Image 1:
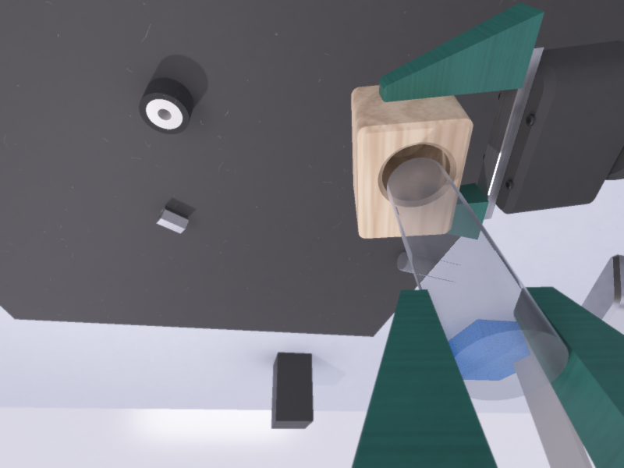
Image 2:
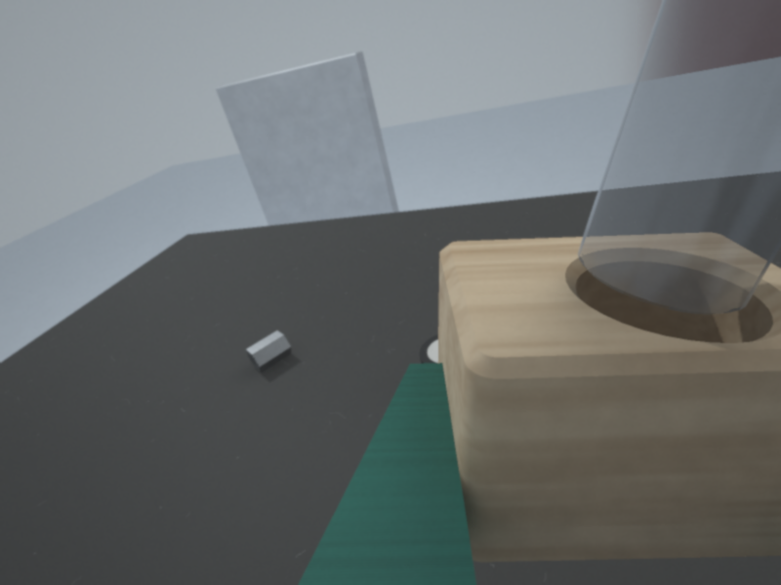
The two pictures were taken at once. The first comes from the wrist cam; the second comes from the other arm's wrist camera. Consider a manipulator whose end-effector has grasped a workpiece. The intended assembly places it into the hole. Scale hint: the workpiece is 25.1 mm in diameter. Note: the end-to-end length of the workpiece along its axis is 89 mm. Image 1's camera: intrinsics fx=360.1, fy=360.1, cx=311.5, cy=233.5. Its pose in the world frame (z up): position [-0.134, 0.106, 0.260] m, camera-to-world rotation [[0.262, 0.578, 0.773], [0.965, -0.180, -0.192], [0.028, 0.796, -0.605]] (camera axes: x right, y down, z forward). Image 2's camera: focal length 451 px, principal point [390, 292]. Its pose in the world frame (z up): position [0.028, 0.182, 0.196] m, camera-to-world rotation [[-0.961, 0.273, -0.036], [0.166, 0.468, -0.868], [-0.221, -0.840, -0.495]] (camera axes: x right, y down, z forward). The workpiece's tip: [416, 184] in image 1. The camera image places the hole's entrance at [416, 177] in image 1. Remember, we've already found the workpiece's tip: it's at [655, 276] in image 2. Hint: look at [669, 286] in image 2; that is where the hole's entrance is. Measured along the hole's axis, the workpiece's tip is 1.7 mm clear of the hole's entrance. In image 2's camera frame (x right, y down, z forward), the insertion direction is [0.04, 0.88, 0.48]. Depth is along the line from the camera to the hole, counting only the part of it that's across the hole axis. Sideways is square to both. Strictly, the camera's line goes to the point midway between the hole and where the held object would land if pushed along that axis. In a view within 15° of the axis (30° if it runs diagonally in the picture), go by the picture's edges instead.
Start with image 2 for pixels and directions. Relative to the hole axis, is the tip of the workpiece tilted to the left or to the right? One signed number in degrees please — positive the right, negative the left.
-7

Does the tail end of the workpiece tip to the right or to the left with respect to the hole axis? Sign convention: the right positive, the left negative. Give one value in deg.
+7
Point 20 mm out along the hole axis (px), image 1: [426, 206]
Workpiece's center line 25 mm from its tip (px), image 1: [431, 215]
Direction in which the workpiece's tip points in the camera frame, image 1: [0.02, -0.57, 0.82]
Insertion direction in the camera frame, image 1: [0.02, -0.68, 0.74]
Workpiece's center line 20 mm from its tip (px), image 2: [710, 153]
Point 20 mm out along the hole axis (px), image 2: [705, 163]
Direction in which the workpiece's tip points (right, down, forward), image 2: [-0.10, 0.86, 0.49]
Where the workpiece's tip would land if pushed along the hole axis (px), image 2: [652, 286]
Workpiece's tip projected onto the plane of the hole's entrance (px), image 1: [415, 182]

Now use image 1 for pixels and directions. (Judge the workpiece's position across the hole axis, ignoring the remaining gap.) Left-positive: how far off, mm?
1.1 mm

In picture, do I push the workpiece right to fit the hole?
Yes
